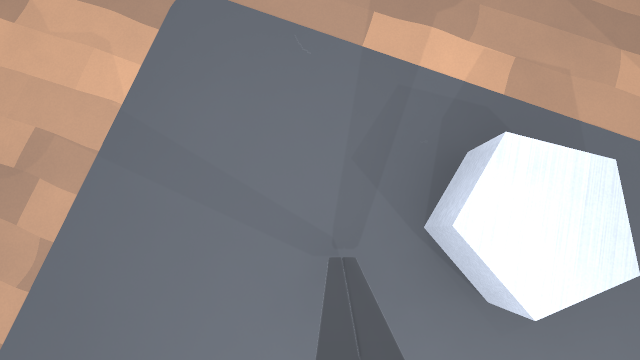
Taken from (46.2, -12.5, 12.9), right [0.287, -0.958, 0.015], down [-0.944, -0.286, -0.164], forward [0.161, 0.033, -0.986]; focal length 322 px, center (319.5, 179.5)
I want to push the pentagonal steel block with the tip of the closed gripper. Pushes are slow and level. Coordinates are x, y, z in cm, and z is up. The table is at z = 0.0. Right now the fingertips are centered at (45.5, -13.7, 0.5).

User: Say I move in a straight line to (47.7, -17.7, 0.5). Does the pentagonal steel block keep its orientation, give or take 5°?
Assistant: Yes.

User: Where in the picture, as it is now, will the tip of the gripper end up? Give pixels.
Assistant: (457, 234)

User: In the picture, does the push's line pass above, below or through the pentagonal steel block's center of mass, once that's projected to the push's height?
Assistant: Through it

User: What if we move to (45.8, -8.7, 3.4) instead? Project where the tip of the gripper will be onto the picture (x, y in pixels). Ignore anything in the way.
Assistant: (189, 209)

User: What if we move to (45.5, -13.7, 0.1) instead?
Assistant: (340, 261)

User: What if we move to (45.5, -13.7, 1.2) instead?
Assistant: (343, 264)
